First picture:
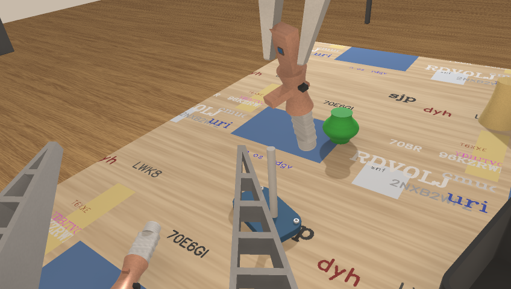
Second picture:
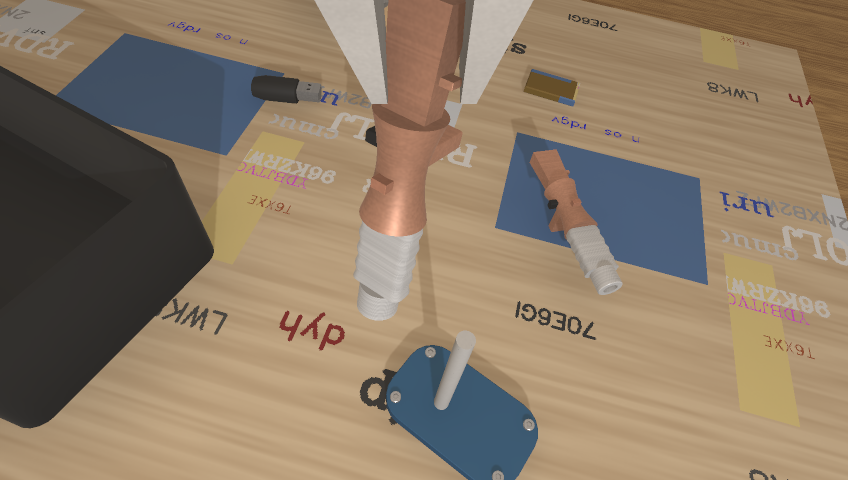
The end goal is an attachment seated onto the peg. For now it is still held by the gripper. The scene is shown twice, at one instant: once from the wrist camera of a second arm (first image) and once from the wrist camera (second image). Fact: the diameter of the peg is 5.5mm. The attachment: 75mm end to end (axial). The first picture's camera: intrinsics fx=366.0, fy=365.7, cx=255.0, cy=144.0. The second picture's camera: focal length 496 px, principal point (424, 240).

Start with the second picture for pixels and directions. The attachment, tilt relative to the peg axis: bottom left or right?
Left

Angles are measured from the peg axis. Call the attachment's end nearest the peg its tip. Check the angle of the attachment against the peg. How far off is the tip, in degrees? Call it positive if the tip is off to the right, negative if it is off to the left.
-2°

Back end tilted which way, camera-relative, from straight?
Away from the camera.

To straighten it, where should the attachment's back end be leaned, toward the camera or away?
It should be leaned toward the camera.
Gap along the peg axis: 9.6 mm
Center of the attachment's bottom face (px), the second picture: (377, 305)
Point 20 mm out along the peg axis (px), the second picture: (479, 306)
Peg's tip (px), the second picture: (466, 339)
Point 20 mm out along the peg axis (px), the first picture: (269, 120)
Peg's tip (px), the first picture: (270, 148)
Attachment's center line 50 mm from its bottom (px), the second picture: (408, 130)
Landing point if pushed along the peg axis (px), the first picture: (307, 158)
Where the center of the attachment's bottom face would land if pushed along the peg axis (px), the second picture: (376, 321)
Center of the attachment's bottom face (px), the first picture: (307, 144)
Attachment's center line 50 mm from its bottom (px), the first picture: (292, 74)
